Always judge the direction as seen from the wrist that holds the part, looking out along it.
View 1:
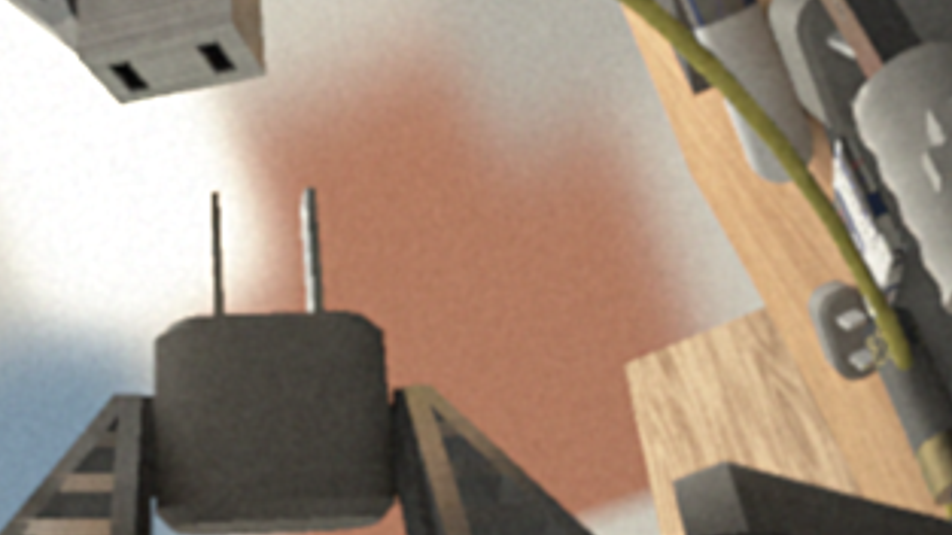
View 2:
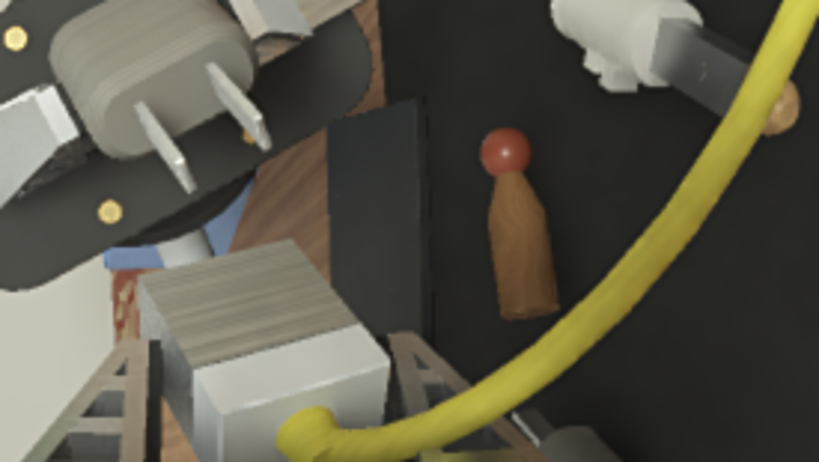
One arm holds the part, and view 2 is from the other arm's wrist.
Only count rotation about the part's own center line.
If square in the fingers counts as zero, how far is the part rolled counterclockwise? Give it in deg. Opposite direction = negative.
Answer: 0
